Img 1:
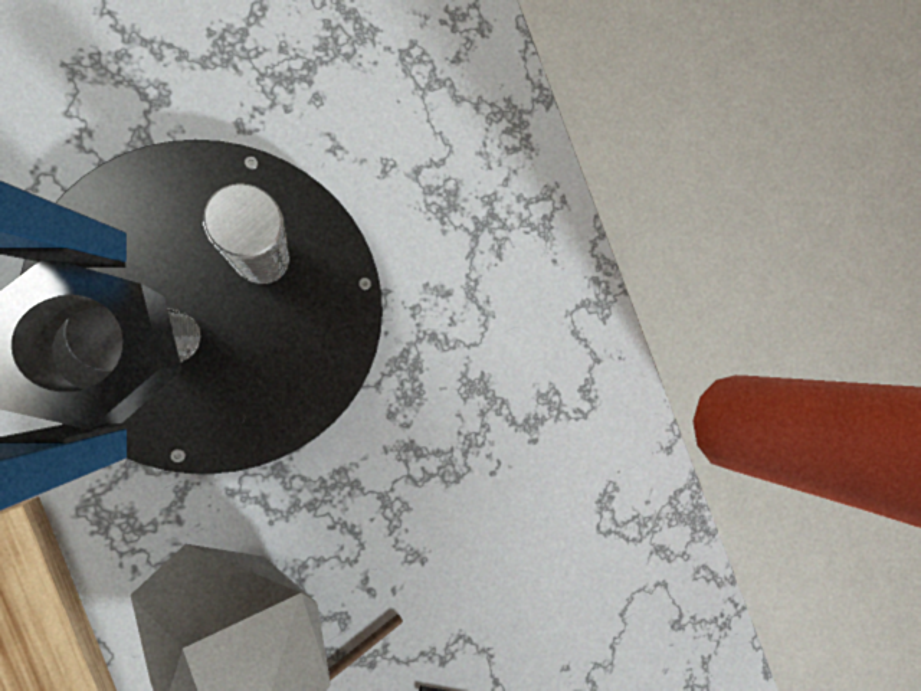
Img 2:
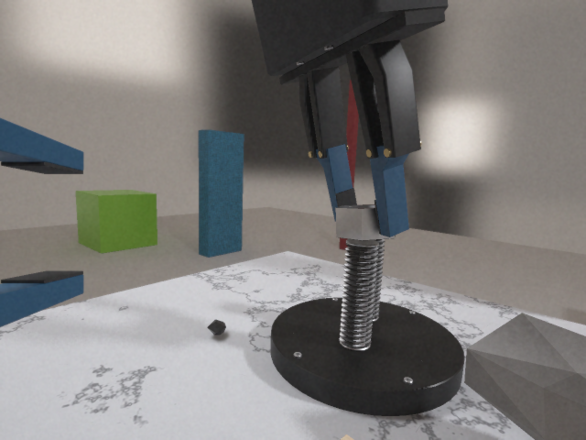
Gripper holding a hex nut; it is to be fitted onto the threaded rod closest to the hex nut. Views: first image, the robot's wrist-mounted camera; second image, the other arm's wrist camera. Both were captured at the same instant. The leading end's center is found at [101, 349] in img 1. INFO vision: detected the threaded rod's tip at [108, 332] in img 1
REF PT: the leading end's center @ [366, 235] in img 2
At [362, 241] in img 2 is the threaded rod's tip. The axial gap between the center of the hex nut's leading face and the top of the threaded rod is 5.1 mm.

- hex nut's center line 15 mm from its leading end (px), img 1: [77, 344]
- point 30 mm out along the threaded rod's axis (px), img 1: [65, 329]
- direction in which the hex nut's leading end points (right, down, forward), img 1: [-0.23, 0.08, 0.97]
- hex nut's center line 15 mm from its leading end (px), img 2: [366, 214]
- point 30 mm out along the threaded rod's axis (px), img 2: [365, 199]
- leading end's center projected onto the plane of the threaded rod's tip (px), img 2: [366, 242]
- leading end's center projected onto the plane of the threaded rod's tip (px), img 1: [107, 348]
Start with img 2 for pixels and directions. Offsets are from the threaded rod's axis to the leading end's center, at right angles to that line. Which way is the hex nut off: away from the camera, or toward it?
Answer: toward
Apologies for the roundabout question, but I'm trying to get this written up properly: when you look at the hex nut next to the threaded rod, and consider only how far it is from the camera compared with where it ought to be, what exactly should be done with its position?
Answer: Move it farther from the camera
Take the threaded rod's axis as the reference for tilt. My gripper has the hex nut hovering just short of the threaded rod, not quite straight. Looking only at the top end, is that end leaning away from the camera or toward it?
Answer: Away from the camera.
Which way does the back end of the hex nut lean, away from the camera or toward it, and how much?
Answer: Away from the camera, 1.9 degrees.
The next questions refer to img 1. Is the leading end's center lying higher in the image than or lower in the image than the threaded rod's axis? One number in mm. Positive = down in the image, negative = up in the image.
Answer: +4.8
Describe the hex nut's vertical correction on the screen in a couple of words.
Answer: Move it up
